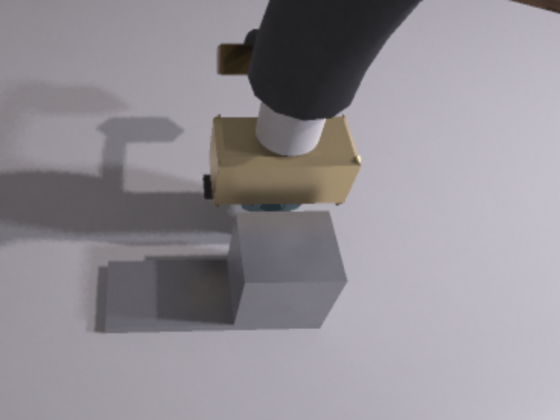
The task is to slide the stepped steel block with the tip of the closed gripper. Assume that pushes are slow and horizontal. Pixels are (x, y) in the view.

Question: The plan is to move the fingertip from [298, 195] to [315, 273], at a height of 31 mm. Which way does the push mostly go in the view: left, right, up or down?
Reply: down

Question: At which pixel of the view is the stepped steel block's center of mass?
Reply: [261, 276]

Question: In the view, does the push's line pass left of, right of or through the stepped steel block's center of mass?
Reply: Right of it

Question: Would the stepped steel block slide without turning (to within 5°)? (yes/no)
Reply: no
